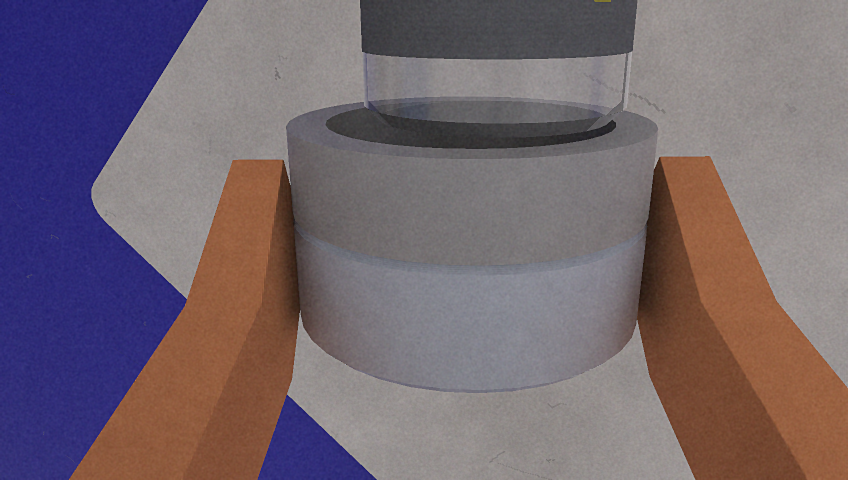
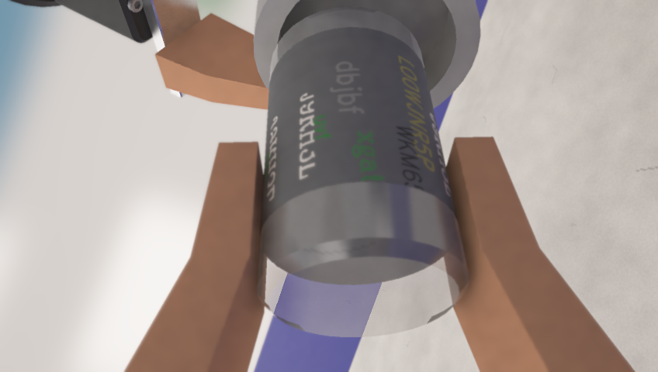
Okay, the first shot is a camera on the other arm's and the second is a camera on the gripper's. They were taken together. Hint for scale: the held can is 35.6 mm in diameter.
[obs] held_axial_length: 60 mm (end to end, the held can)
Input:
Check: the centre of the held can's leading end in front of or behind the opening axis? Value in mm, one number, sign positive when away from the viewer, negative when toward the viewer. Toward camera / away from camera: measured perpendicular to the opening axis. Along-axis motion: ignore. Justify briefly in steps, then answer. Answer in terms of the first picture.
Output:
The first picture: leading end at [492, 116], opening at [468, 119]
The second picture: leading end at [345, 67], opening at [366, 53]
Let g be the gap along the axis, d the offset away from the first picture's camera, and s the offset to the right in the first picture
s ≈ 3.4 mm
In the first picture it looks 0.5 mm out along the axis: 0.99 g + 0.16 d = 0.5
In the second picture it looks -5.2 mm across the axis (right is positive): 0.97 d - 0.24 s = -5.2
Solving: g = 1.2 mm, d = -4.5 mm
Answer: -4.5
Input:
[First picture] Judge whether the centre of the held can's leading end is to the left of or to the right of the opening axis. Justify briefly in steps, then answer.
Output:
Leading end at [492, 116], opening at [468, 119]
Gap along the axis ≈ 1.2 mm
Pushed straight in, it lands at [492, 125]
Its miss has a component of 23.5 px to the right
Scale that way ≈ 7.0 px/mm
Offset = 23.5 / 7.0 = 3.4 mm
Answer: right
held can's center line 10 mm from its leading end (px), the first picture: [494, 41]
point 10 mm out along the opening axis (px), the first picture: [470, 48]
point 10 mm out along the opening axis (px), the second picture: [369, 82]
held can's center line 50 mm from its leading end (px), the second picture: [359, 251]
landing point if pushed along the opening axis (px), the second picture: [345, 64]
